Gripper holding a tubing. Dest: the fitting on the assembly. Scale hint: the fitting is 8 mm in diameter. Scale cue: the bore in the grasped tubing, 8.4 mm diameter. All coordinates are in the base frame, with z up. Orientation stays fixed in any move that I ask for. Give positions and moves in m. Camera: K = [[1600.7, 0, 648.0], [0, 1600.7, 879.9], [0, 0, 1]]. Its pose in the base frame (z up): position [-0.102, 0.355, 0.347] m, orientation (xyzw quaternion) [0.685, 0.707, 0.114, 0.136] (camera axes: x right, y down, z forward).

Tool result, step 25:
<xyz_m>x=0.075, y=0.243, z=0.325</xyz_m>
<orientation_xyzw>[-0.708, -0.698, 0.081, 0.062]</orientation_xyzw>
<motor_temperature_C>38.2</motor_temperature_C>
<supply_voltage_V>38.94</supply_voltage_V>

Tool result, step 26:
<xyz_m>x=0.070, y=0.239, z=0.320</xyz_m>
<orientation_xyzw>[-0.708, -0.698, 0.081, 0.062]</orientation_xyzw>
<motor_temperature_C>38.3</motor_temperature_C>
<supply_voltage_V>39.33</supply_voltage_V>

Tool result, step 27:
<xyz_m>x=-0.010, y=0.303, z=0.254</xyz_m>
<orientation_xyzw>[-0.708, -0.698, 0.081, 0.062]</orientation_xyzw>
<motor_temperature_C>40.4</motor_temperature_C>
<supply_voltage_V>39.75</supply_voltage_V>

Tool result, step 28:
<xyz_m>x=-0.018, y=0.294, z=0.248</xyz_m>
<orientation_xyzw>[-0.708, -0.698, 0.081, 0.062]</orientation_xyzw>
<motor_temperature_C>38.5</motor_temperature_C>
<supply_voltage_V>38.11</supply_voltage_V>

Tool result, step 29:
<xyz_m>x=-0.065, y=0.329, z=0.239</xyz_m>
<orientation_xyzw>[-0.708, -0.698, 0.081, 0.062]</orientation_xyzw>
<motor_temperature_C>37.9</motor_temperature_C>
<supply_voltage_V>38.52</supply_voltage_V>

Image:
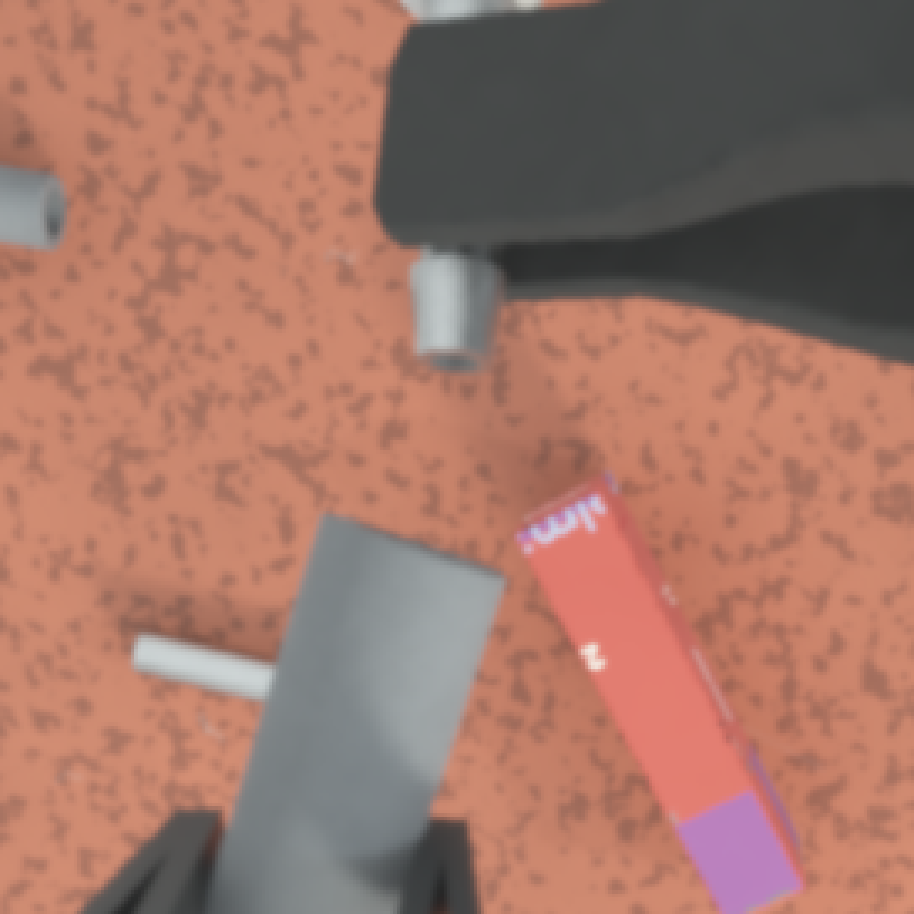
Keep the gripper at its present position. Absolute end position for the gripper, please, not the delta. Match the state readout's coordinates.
x=-0.065, y=0.329, z=0.239
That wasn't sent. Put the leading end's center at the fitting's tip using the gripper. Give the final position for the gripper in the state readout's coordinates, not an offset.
x=-0.075, y=0.328, z=0.212
